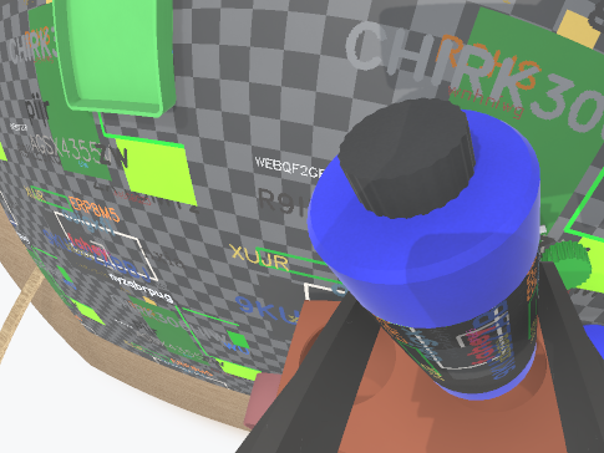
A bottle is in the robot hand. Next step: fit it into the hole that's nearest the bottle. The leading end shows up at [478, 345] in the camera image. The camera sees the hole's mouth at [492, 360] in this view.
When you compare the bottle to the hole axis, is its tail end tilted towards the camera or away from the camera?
Towards
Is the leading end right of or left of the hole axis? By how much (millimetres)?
Left, 8 mm
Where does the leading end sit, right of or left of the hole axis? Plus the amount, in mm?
Left, 8 mm
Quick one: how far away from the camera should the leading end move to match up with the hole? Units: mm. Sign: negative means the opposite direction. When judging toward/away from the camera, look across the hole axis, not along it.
-1
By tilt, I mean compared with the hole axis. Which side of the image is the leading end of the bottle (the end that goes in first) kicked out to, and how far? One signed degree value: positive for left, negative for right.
-6.9°
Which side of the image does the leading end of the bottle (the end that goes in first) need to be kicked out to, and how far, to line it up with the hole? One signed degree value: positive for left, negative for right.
6.9°
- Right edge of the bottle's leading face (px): [532, 344]
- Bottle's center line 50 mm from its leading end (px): [463, 305]
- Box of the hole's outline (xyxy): [437, 316, 546, 412]
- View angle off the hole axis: 26.4 degrees
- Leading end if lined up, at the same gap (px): [493, 347]
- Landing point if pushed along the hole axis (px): [479, 358]
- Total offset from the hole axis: 8 mm
